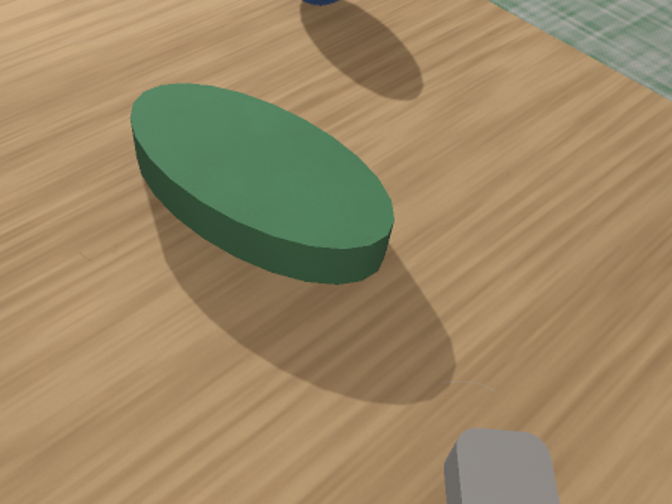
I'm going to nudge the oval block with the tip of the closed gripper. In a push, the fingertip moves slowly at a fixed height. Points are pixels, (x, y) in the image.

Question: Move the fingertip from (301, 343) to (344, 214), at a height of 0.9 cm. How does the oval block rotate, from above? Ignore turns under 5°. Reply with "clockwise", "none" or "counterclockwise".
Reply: counterclockwise
